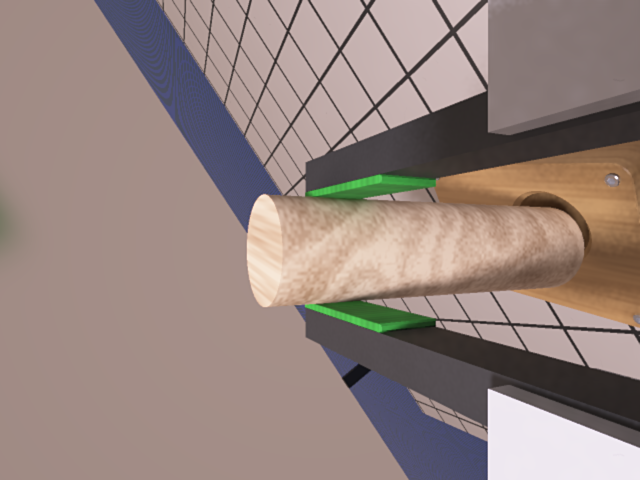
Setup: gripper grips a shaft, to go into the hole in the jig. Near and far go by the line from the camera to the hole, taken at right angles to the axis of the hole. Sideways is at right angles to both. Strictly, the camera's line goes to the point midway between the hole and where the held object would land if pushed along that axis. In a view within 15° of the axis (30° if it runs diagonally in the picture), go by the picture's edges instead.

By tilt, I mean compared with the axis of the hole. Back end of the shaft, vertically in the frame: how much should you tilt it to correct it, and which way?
25°, down
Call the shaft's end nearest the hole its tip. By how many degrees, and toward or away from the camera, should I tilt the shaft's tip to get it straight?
21 degrees, toward the camera.
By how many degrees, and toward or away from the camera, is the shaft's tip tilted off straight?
21 degrees, away from the camera.
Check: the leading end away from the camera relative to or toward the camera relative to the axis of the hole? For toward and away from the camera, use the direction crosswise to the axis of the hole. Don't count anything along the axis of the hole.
toward
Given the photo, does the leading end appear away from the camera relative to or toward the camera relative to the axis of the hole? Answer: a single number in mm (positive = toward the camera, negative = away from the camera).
7
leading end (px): (545, 247)
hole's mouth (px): (548, 228)
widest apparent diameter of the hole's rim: 79 px
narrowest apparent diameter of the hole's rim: 53 px
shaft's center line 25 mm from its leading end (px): (494, 248)
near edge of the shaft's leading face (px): (579, 227)
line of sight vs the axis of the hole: 48 deg
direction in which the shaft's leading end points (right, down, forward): [0.90, 0.00, 0.43]
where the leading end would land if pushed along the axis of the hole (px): (568, 227)
